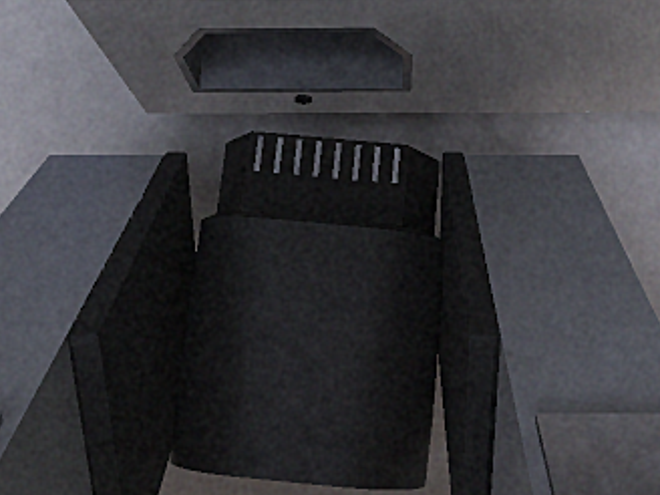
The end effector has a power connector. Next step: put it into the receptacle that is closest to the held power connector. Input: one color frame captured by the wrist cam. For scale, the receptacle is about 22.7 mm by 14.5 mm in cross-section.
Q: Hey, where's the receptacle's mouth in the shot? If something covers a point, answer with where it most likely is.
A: (294,62)

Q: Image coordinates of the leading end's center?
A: (333,153)

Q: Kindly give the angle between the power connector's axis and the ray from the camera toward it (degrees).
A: 78 degrees

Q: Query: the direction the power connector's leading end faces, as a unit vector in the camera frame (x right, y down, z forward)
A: [0.09, -0.97, 0.23]

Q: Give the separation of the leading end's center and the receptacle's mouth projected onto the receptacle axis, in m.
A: 0.009 m

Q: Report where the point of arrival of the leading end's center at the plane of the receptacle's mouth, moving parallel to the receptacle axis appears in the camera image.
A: (335,78)

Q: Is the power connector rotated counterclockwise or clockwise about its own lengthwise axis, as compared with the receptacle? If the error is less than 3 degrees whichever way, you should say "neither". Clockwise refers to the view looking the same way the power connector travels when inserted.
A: neither

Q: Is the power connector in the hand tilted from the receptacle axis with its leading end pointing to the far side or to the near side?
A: near side

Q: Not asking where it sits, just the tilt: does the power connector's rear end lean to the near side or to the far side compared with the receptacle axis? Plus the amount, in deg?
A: far side, 6 degrees

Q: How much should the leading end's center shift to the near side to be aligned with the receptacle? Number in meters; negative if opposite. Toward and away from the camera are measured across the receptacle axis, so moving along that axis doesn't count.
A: +0.004

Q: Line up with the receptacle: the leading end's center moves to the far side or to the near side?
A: near side

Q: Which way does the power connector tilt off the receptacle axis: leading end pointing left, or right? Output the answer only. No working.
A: right

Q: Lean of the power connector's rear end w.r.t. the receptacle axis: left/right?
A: left
